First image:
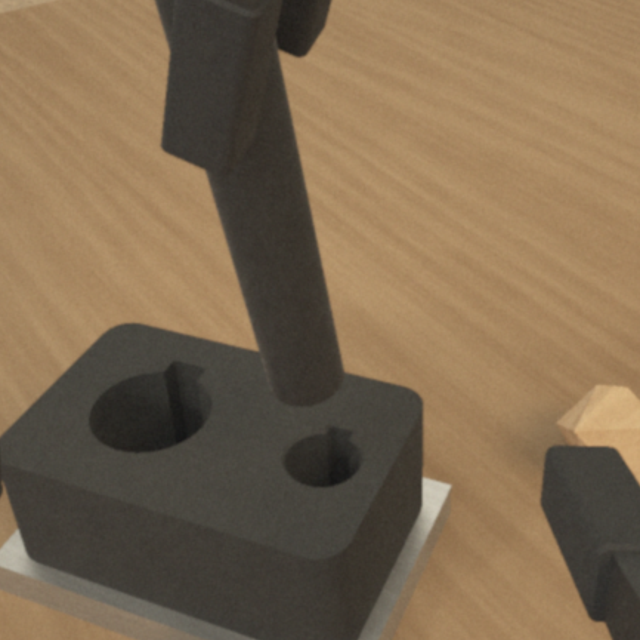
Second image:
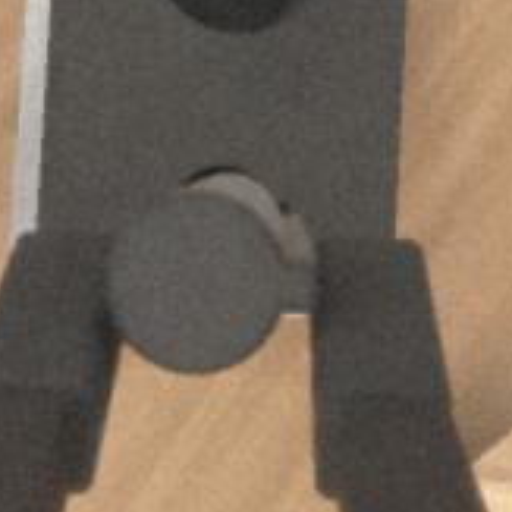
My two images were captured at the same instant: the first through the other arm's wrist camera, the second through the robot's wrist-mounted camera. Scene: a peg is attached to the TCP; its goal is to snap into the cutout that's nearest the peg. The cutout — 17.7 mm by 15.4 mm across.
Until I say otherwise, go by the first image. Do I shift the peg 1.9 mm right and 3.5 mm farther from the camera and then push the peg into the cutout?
Not yet. Tilt the peg's back end 6° right and 12° farther from the camera, pivoting on its tip. Then make that move, and guide it straight in.
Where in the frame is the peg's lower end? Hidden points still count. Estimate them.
(306, 378)
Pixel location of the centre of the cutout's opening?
(322, 457)
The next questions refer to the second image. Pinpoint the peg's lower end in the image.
(228, 227)
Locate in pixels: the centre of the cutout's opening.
(223, 218)
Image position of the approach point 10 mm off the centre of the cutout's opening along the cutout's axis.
(237, 222)
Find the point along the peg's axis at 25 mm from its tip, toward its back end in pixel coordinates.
(221, 237)
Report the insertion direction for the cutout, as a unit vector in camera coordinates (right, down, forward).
[-0.24, 0.04, 0.97]
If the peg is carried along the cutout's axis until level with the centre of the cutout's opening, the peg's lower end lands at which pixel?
(196, 216)
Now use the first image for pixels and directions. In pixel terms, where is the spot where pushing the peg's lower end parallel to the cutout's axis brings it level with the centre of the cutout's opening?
(314, 470)
